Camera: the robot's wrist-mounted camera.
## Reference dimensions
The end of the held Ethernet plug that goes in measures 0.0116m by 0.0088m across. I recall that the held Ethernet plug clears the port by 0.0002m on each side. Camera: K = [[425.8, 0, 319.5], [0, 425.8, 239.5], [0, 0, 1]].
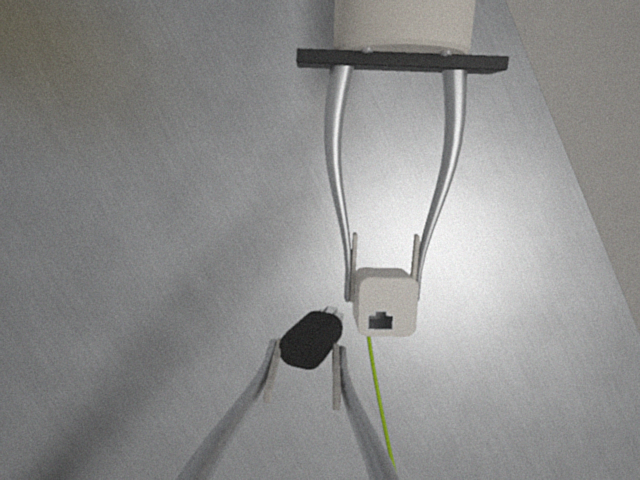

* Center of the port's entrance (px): (380, 322)
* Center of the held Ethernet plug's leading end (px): (331, 317)
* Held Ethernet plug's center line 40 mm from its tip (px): (305, 345)
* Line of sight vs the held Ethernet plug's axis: 22°
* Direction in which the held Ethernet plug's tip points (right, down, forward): [0.29, -0.11, 0.95]
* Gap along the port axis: 4 mm
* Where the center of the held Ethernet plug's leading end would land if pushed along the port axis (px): (331, 314)

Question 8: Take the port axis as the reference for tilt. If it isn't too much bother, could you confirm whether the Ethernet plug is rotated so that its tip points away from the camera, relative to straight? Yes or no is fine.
Yes

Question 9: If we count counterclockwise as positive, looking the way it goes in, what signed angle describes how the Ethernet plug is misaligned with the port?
-4°

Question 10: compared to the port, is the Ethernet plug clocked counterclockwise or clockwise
clockwise

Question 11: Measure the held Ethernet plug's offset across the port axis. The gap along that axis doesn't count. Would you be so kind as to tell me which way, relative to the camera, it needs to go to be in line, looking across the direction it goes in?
Away from the camera

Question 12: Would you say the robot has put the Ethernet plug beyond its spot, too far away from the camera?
No

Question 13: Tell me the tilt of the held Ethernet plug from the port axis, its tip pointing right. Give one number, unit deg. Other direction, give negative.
17

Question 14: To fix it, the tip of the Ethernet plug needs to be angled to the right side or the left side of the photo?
It needs to be angled to the left side.
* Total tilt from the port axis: 19°
